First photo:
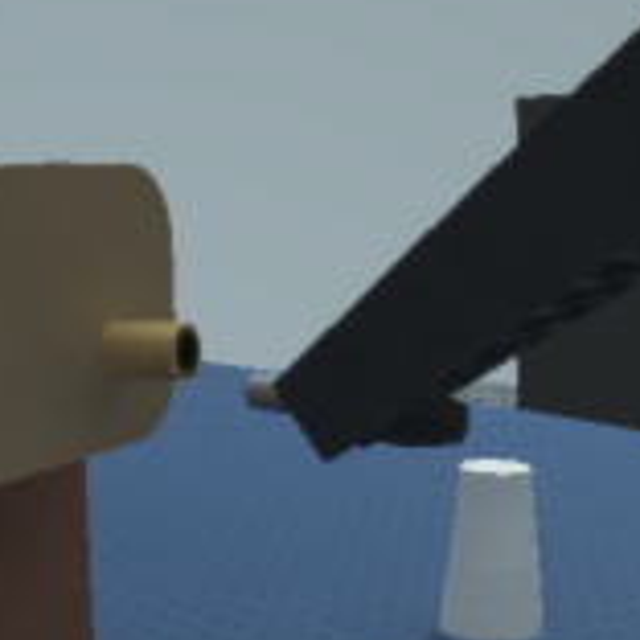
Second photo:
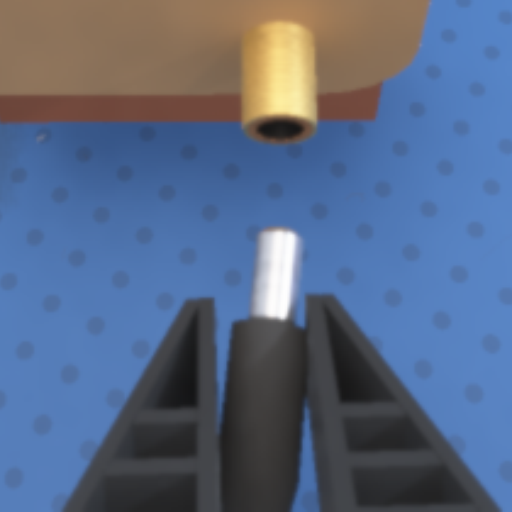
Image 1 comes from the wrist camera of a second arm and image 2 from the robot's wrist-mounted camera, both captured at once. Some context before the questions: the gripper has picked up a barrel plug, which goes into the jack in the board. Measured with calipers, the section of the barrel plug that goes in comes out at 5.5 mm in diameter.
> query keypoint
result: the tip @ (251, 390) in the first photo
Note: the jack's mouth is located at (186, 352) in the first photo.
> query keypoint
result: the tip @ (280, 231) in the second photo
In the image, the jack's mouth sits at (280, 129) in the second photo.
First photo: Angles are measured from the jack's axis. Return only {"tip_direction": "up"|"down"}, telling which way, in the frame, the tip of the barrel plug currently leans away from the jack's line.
{"tip_direction": "up"}

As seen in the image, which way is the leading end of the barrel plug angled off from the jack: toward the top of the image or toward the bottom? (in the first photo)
top

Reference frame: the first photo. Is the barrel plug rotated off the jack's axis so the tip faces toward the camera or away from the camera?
Away

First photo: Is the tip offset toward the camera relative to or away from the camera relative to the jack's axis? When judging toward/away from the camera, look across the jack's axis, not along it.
Away

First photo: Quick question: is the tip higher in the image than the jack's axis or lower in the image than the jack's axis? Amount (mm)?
5.1 mm lower
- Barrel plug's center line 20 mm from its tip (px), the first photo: (373, 409)
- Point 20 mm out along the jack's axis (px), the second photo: (284, 300)
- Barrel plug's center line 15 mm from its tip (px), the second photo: (267, 366)
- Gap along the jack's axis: 10.5 mm
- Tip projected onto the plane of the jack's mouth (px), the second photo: (278, 147)
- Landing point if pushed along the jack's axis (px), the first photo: (187, 387)
